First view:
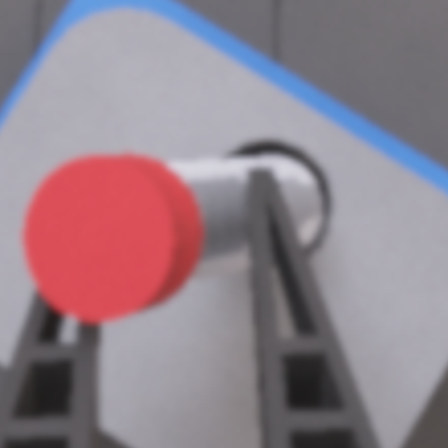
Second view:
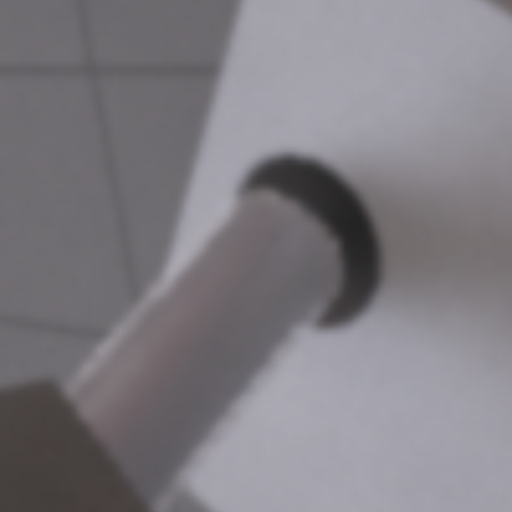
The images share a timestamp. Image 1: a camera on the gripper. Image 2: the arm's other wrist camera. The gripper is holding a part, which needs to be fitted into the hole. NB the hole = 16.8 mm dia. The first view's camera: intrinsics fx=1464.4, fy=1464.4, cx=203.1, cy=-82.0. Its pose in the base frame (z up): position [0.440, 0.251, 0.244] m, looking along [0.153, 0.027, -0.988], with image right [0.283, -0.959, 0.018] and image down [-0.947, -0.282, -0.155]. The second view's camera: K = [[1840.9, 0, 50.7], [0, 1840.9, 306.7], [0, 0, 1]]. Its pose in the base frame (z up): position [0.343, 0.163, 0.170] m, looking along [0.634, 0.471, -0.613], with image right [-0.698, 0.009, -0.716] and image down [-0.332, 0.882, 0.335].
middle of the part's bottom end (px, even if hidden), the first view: x=276, y=206
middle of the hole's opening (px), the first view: x=268, y=205
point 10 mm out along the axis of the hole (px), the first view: x=273, y=208
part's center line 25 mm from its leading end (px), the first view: x=212, y=217
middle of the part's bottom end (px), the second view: x=287, y=241
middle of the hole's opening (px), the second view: x=303, y=243
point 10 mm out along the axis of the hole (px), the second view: x=232, y=278
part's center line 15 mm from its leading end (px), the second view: x=196, y=350
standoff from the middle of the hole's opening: 2 mm
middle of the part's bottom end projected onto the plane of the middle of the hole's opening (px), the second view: x=302, y=234
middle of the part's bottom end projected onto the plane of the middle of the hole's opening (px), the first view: x=275, y=205
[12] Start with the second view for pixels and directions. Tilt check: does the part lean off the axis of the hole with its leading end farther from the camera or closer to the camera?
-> closer
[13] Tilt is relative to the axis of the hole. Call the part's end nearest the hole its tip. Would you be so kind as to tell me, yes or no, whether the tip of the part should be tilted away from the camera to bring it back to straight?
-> Yes
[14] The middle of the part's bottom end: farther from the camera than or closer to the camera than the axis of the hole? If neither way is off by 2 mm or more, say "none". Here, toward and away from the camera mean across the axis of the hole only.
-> none
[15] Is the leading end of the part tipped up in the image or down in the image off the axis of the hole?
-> up
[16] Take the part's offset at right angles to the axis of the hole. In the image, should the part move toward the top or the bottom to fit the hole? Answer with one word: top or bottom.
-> bottom
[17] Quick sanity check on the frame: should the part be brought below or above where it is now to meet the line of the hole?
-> Below
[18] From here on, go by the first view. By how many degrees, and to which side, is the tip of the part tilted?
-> 21.0° to the right
